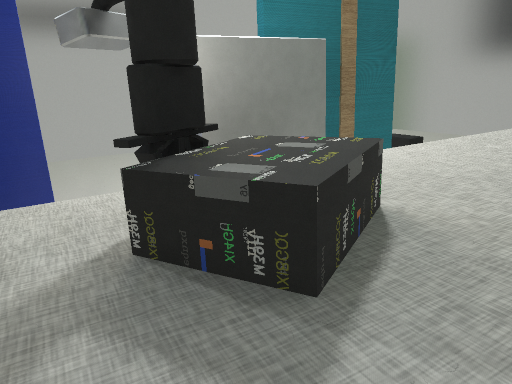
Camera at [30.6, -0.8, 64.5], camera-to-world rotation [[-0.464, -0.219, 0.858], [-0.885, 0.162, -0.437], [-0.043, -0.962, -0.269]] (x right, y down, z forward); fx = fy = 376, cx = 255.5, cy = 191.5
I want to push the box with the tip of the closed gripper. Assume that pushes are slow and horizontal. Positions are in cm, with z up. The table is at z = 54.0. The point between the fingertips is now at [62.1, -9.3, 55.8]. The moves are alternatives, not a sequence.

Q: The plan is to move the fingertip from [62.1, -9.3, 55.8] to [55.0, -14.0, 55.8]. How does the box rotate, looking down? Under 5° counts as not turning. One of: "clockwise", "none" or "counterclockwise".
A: none

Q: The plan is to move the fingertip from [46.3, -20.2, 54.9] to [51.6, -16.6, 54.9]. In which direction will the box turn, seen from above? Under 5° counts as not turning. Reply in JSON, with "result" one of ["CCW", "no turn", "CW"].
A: {"result": "no turn"}

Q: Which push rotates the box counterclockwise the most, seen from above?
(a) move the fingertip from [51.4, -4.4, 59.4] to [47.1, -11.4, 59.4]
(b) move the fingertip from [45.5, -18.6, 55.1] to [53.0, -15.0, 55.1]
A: (a)
